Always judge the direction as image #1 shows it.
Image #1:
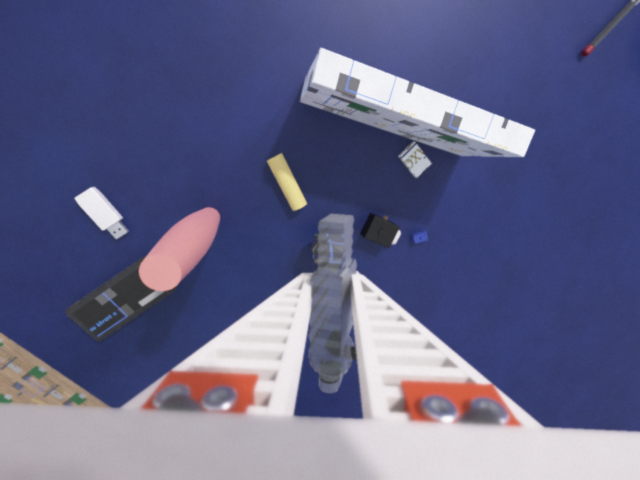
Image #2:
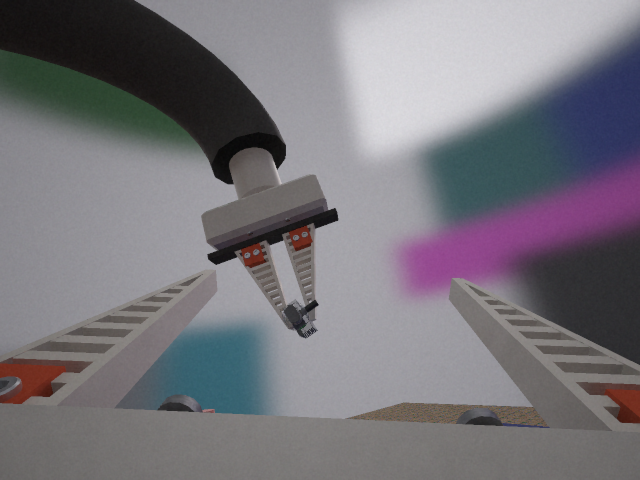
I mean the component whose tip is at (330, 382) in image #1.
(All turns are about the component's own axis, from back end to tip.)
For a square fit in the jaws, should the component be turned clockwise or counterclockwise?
counterclockwise
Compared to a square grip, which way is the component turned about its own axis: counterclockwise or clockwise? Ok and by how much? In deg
14° clockwise
